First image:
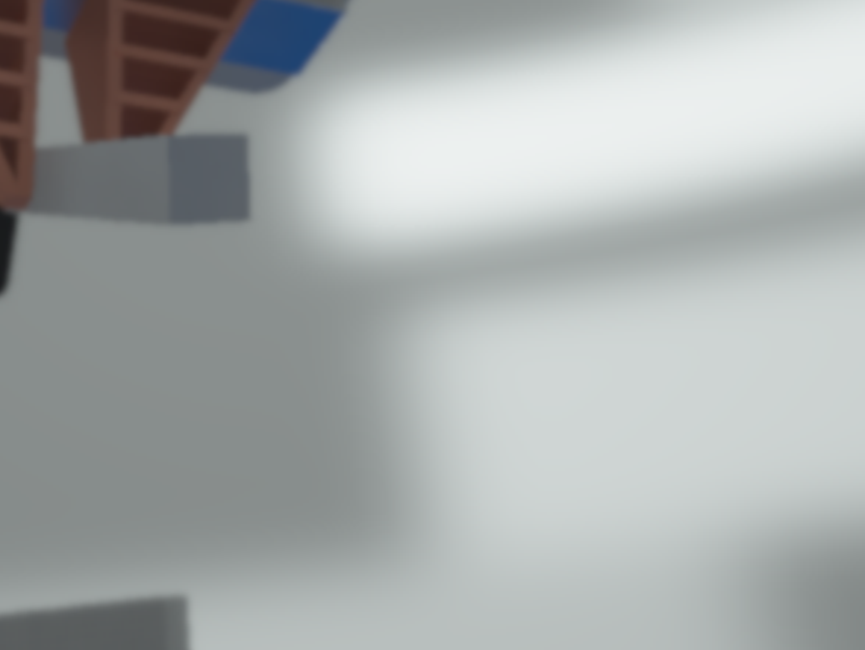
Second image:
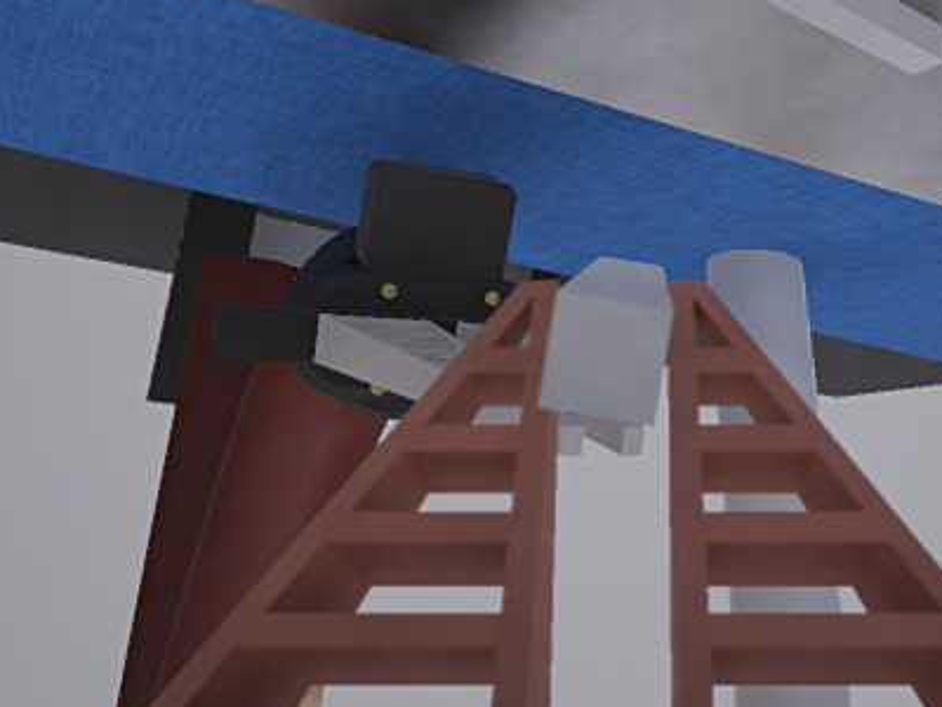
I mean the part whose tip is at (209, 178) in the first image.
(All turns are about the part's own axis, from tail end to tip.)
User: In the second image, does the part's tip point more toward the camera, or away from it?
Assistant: away
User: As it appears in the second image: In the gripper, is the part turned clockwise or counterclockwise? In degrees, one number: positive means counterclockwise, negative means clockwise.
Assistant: -9.5
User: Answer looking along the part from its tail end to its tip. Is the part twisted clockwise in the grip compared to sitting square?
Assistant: yes
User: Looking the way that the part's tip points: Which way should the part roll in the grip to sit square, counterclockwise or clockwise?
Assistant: counterclockwise
